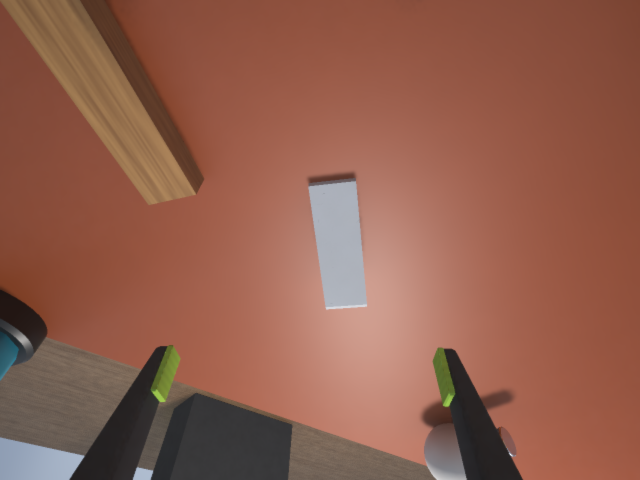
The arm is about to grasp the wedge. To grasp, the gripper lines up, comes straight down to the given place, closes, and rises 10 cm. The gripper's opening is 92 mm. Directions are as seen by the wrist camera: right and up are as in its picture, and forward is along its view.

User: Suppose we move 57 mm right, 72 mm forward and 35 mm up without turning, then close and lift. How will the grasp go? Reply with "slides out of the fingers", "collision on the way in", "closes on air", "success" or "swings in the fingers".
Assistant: collision on the way in

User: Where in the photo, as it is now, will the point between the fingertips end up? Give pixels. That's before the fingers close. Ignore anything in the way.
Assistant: [410, 248]
